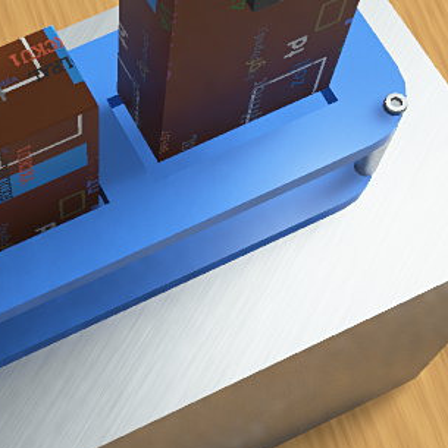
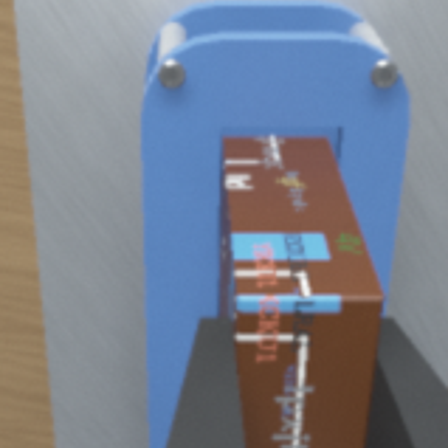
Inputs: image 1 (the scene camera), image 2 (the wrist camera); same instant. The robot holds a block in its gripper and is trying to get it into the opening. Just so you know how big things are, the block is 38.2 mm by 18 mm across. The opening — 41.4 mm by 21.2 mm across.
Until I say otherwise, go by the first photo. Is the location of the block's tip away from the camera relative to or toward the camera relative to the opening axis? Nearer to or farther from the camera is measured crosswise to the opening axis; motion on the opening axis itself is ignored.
away
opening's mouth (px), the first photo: [222, 99]
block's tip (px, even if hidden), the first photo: [222, 90]
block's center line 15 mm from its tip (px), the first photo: [231, 45]
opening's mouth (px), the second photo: [275, 236]
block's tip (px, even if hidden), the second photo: [269, 236]
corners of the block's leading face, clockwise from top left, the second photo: [225, 137], [324, 137], [309, 324], [220, 324]
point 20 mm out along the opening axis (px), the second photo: [285, 287]
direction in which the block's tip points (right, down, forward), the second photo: [0.00, -0.54, 0.84]
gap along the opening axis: 1.1 mm
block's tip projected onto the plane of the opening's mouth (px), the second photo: [269, 233]
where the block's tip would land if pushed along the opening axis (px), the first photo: [221, 94]
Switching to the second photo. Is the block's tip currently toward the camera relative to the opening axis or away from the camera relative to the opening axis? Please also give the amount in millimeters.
0.9 mm toward
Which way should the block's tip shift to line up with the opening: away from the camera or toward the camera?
away
